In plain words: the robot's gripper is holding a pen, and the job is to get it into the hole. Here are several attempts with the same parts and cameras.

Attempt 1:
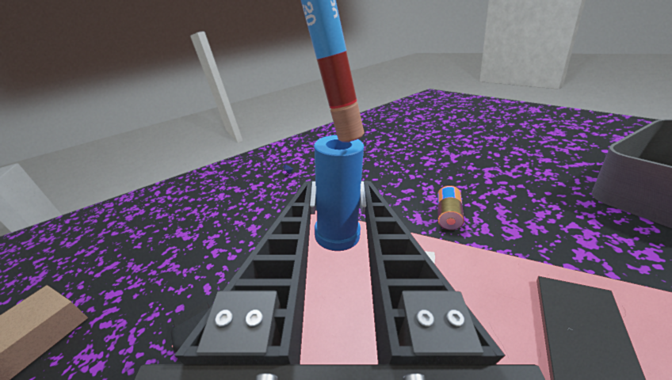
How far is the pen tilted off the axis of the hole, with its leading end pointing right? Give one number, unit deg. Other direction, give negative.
15
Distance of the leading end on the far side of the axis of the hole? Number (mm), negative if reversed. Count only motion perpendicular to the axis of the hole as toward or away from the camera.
-6.5
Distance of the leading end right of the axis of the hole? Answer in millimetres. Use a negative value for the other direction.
5.0
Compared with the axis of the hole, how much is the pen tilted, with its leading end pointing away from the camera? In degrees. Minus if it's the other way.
-3
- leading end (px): (351, 137)
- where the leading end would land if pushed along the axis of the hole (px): (350, 151)
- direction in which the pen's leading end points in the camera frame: [0.25, 0.85, 0.47]

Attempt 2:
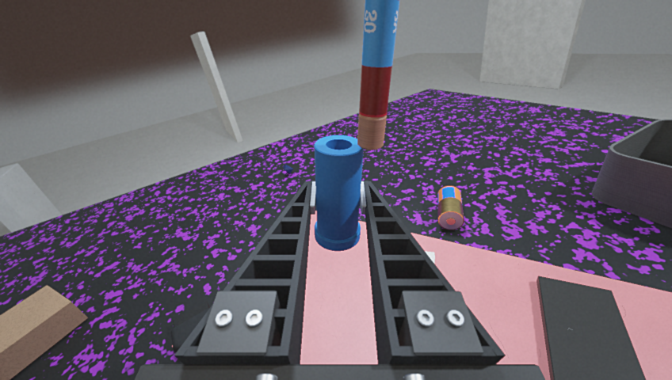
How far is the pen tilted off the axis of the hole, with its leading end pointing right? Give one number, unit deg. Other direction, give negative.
0
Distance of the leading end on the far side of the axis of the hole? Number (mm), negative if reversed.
-4.1
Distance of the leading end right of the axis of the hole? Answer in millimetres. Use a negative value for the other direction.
13.0
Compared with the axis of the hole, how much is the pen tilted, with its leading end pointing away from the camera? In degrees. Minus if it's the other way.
0
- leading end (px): (370, 145)
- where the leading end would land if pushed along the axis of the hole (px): (369, 149)
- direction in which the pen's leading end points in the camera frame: [-0.01, 0.84, 0.54]

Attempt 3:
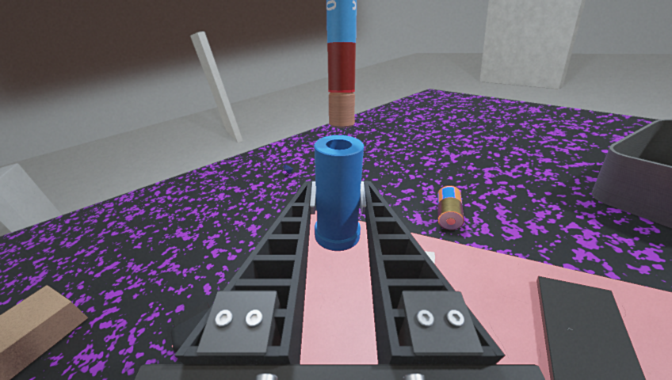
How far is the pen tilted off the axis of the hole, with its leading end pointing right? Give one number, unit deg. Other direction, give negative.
1
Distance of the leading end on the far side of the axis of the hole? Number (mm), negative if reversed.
1.1
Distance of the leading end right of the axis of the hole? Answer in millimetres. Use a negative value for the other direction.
0.9
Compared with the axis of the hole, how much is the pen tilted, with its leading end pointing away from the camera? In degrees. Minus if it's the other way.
-10
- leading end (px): (341, 126)
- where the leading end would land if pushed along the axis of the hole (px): (341, 143)
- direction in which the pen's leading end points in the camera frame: [0.01, 0.92, 0.39]

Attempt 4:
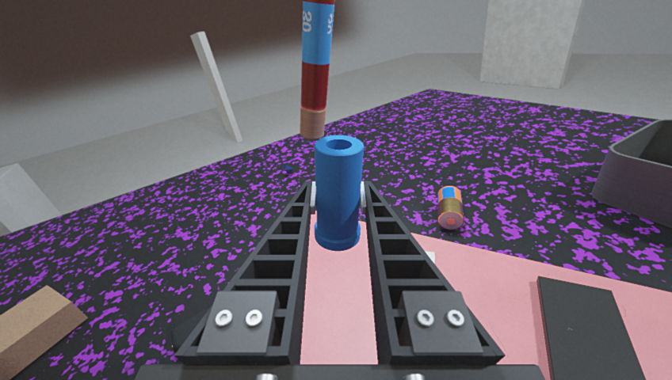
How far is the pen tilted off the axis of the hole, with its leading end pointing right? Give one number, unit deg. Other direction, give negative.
-5
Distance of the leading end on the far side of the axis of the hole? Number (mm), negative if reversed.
7.2
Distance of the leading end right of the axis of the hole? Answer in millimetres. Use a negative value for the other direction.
-11.8
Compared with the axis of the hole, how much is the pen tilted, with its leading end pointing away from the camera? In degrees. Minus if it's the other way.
3
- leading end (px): (311, 135)
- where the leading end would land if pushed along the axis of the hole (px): (312, 137)
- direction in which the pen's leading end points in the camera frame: [-0.10, 0.81, 0.58]

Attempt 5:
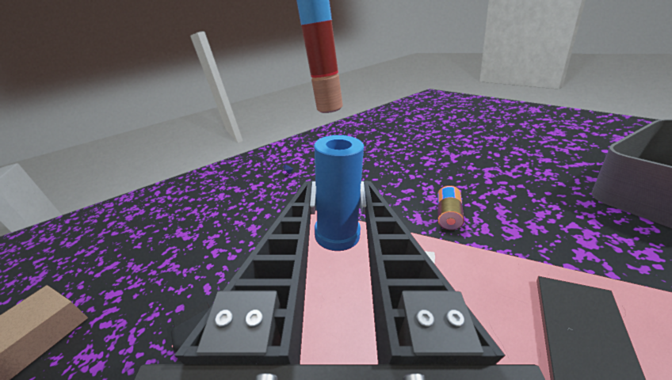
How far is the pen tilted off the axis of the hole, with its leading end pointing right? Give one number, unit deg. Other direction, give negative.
9
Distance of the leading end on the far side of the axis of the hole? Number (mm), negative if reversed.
1.8
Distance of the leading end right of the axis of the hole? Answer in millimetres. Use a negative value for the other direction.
-3.8
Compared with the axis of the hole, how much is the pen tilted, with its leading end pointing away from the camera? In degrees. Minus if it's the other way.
-1
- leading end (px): (330, 109)
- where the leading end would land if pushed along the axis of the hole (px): (330, 142)
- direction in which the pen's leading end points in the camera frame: [0.15, 0.84, 0.53]

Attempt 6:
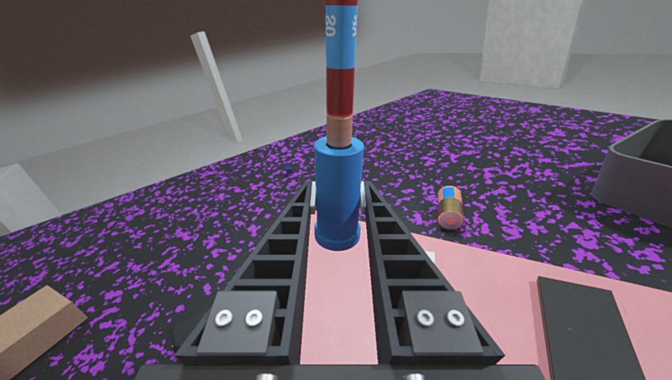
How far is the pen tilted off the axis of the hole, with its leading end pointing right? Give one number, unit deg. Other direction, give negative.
0
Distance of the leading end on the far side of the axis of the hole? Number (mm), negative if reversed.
0.0
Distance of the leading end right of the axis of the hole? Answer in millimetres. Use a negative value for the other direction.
0.0
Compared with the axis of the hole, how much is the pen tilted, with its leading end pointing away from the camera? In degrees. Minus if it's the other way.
0
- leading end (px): (339, 143)
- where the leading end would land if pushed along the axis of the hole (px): (339, 144)
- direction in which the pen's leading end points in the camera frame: [-0.01, 0.84, 0.54]

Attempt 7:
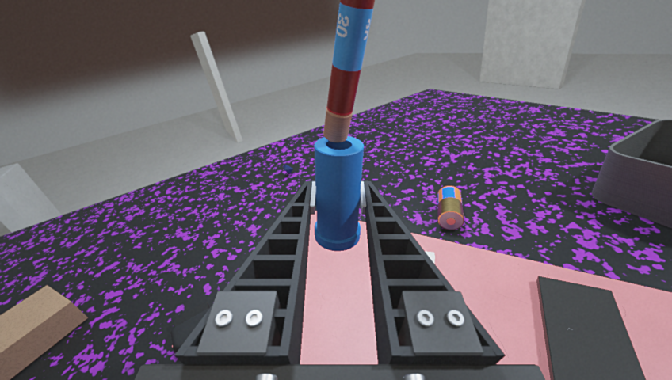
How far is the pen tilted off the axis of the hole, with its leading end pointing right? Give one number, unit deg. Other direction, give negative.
-8
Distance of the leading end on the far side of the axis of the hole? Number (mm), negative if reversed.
3.7
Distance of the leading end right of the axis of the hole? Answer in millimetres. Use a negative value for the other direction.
-1.7
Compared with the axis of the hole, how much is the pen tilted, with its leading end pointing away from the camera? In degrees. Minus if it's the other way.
11
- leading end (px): (335, 137)
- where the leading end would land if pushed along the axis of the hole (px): (335, 140)
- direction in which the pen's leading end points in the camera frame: [-0.14, 0.71, 0.69]
